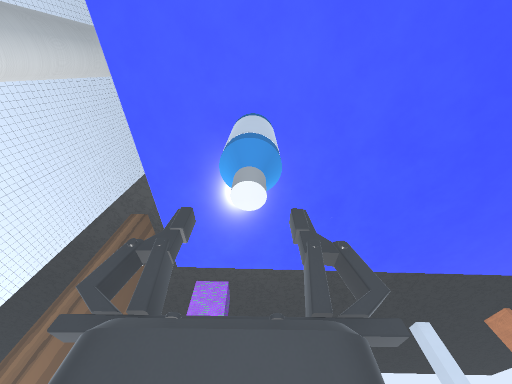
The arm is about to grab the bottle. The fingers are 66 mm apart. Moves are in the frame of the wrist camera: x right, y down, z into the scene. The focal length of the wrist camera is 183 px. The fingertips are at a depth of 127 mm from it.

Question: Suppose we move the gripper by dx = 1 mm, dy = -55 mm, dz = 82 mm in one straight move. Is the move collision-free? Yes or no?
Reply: No

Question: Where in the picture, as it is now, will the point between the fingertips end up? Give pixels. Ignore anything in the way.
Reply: [248, 158]

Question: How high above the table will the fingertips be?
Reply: 74 mm

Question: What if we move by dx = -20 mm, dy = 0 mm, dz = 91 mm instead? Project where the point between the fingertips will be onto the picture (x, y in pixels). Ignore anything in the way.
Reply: [231, 205]

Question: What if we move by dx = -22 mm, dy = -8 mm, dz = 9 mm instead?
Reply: [213, 203]

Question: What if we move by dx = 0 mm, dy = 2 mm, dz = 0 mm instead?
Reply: [242, 217]

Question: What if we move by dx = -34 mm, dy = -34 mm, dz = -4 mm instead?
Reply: [191, 166]
